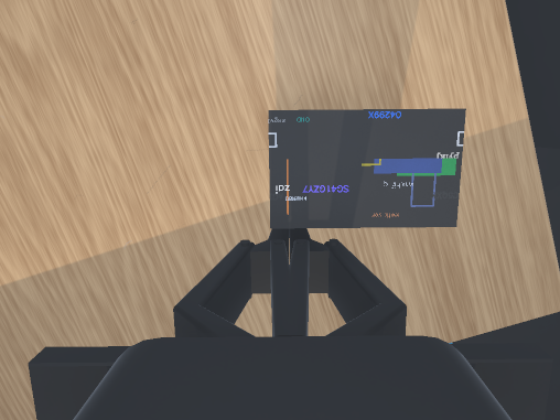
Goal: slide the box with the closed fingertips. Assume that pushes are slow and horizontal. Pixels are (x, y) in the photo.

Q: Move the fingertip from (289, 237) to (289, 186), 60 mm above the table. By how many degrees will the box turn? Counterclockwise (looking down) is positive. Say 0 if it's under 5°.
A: -20
